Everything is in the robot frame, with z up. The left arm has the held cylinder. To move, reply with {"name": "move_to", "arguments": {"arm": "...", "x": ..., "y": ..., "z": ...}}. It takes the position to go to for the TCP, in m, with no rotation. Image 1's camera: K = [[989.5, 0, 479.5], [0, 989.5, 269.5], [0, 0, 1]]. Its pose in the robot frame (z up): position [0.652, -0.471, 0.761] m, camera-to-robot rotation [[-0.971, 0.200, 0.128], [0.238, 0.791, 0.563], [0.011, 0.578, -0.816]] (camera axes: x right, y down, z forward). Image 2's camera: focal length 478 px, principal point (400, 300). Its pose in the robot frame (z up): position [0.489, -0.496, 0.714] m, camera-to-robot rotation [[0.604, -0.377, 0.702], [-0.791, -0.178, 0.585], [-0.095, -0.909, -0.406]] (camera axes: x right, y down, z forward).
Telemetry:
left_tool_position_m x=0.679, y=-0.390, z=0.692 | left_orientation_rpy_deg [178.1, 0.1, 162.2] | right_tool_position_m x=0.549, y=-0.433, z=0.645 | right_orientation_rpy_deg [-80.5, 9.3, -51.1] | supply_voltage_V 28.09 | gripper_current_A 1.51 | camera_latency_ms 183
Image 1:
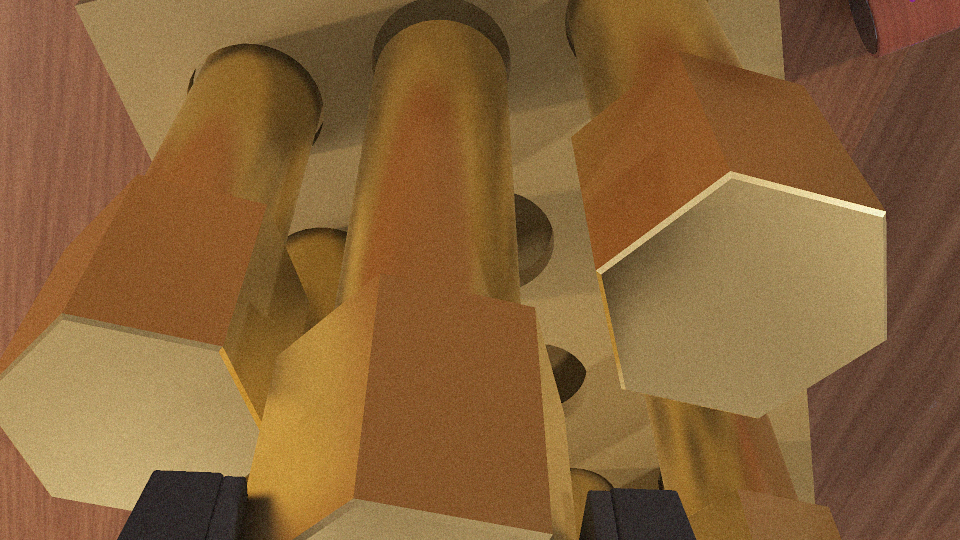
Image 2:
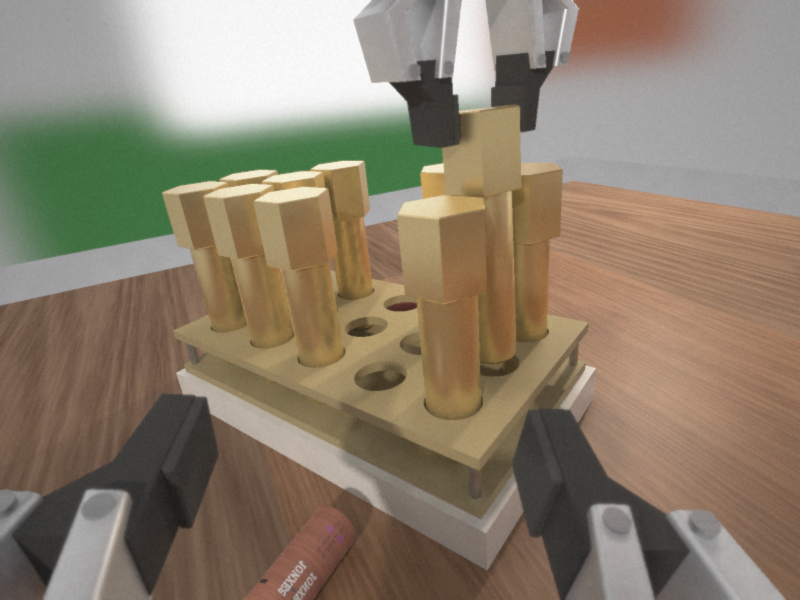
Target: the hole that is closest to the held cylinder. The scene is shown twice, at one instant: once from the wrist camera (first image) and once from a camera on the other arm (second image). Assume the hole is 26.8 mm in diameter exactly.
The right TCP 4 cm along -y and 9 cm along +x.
{"name": "move_to", "arguments": {"arm": "right", "x": 0.639, "y": -0.473, "z": 0.645}}

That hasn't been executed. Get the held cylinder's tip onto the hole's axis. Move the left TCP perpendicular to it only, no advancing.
{"name": "move_to", "arguments": {"arm": "left", "x": 0.679, "y": -0.391, "z": 0.692}}
